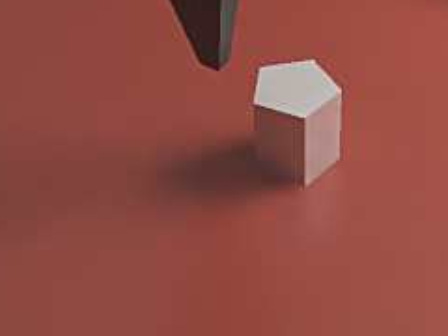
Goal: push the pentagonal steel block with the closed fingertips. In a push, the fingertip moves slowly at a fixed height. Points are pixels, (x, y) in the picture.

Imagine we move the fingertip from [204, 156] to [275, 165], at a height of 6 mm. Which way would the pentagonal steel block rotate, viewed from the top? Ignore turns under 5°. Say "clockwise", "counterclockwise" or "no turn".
counterclockwise
